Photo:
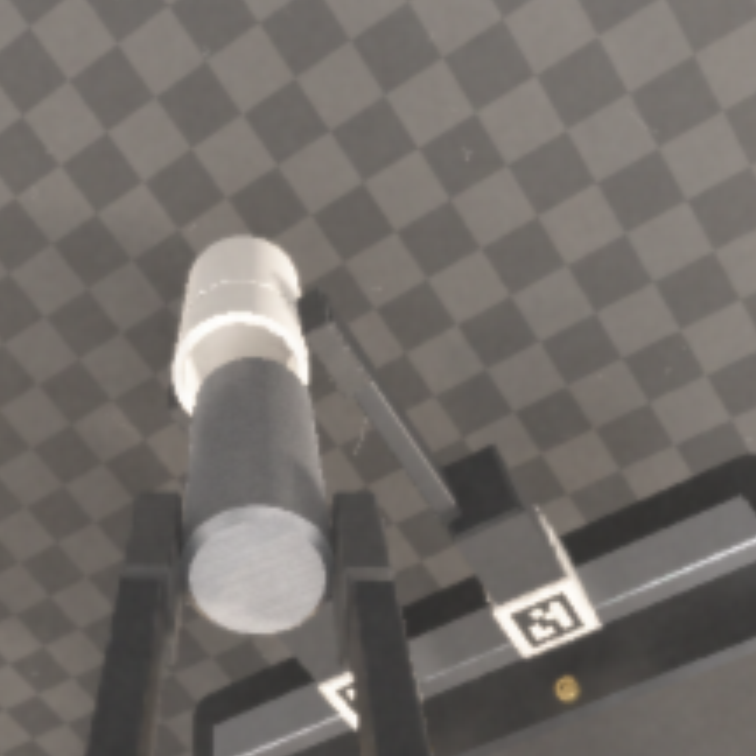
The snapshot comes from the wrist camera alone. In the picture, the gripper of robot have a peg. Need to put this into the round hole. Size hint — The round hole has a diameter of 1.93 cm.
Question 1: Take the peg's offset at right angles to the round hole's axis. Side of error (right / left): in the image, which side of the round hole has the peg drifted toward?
Right
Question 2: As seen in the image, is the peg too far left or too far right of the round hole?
Too far right
